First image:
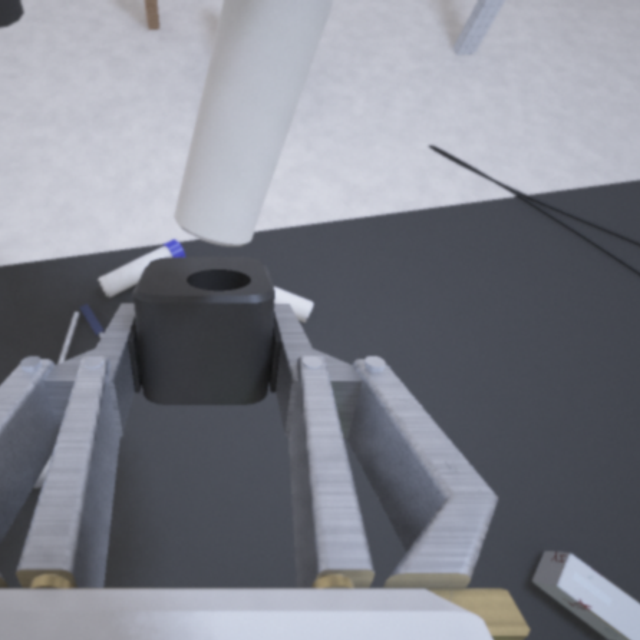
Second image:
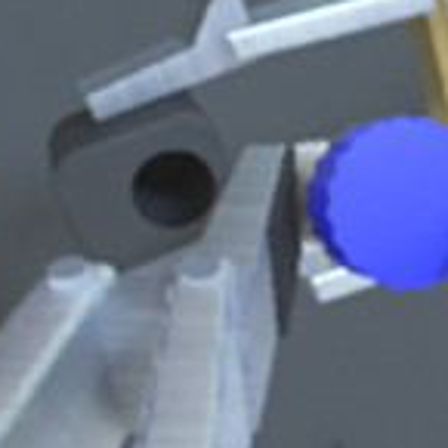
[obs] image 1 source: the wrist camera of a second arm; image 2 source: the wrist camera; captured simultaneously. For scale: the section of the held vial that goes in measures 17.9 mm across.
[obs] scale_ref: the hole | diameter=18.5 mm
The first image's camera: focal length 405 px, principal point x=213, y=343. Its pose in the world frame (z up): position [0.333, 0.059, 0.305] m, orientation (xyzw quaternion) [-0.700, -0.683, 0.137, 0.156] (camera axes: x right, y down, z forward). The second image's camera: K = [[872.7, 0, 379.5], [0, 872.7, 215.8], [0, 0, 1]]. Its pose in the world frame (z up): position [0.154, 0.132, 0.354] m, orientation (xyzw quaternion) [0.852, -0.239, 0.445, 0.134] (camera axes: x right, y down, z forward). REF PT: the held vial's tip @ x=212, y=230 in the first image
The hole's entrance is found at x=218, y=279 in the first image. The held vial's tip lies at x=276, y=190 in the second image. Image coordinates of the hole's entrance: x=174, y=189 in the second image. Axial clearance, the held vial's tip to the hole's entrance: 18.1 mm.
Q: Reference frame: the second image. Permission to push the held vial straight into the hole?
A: Not yet. Tilt the held vial's tail end 16.7° down in the image, pivoting on its tip. Shift the held vial 18.7 mm left and 3.4 mm down in the image. Then slide it straight in.
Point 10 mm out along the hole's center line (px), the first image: x=219, y=244
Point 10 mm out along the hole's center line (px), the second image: x=181, y=204
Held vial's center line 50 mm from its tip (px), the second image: x=351, y=197
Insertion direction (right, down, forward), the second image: [-0.36, -0.33, 0.87]
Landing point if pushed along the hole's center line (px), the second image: x=256, y=165
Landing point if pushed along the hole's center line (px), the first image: x=212, y=305
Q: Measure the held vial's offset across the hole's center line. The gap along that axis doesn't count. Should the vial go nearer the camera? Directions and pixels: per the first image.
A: No
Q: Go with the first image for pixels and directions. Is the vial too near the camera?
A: Yes
